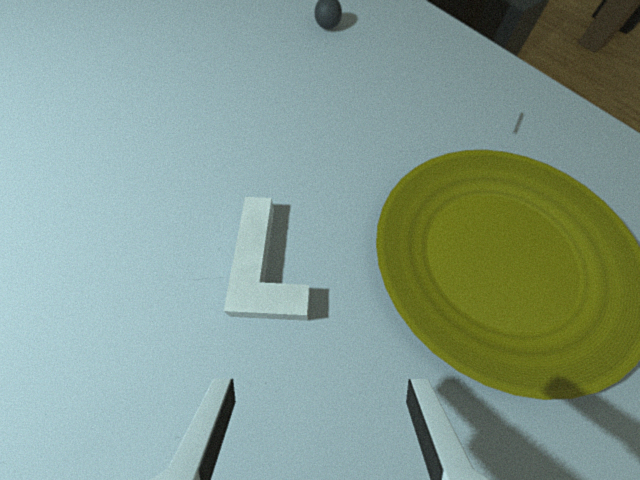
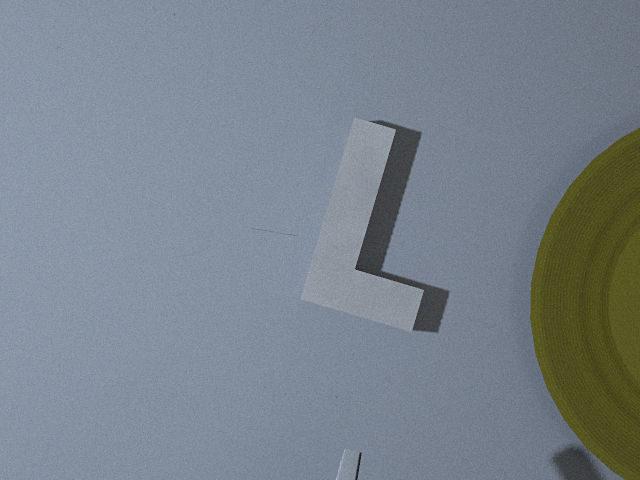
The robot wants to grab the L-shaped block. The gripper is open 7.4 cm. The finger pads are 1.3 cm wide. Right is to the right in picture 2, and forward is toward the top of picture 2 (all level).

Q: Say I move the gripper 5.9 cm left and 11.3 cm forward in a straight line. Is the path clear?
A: Yes
